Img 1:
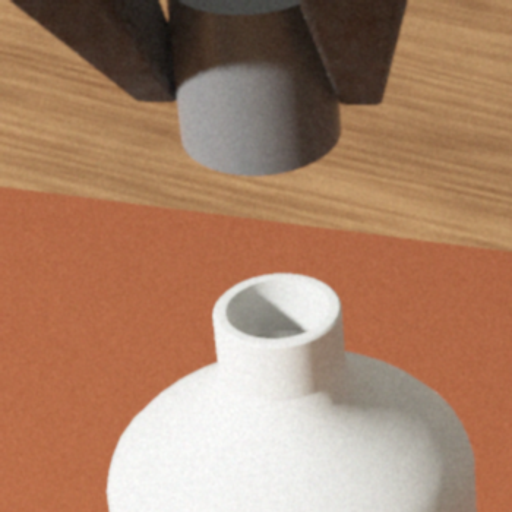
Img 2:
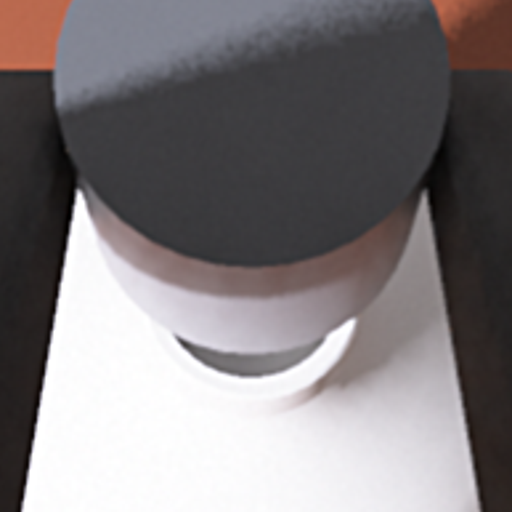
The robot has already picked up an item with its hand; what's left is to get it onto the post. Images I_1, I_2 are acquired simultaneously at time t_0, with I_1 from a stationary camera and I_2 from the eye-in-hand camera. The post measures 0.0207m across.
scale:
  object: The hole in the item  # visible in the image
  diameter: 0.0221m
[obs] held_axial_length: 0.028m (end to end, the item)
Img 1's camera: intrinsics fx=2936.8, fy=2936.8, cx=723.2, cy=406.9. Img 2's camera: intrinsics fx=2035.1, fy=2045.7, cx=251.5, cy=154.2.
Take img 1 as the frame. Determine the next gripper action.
It's lined up and straight, so guide it straight on.
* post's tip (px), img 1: (277, 308)
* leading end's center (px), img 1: (261, 134)
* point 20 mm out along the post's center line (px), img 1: (268, 205)
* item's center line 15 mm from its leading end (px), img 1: (254, 50)
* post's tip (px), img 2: (251, 286)
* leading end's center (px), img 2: (251, 192)
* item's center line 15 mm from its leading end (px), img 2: (252, 135)
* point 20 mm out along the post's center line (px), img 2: (250, 233)
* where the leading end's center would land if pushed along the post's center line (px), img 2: (251, 288)
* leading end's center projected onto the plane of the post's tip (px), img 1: (277, 309)
